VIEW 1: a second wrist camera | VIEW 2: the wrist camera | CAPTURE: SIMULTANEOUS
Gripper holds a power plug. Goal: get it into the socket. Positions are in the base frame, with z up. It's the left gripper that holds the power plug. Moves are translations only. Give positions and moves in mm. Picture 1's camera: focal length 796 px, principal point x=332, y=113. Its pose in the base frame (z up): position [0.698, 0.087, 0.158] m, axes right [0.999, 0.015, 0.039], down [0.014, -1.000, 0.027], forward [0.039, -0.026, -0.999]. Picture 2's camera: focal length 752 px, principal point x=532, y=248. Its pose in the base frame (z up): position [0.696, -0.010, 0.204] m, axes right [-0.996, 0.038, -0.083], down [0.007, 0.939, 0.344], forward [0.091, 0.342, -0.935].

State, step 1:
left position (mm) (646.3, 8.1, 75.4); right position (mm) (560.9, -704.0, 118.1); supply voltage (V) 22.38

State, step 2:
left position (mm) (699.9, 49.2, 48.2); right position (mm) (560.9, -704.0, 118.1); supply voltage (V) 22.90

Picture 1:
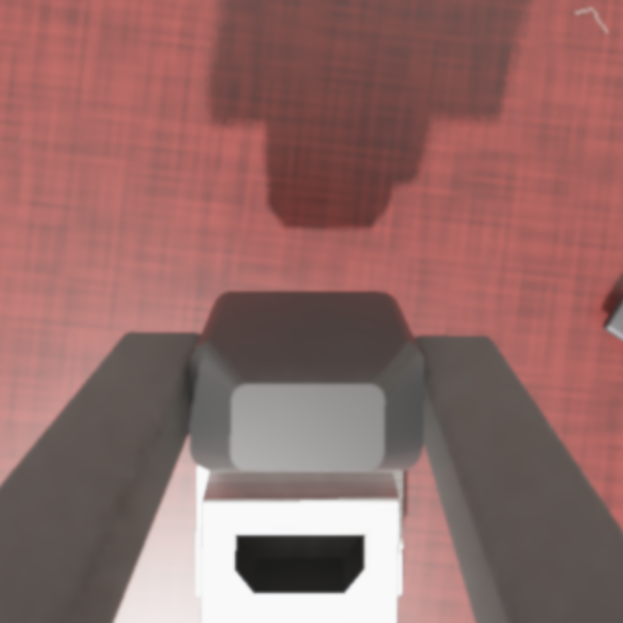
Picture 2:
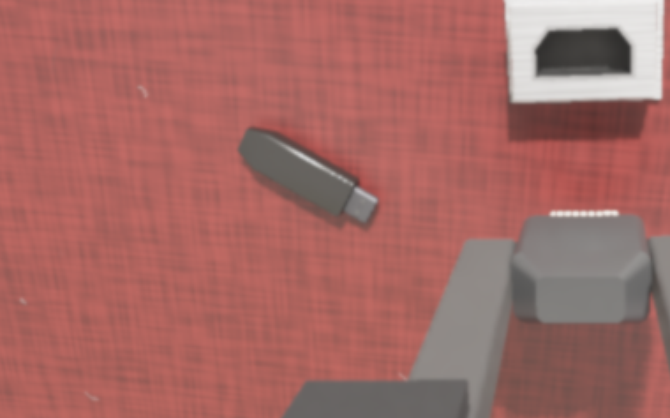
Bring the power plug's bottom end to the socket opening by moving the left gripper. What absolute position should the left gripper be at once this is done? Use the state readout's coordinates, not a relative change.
(699.6, 7.0, 44.3)
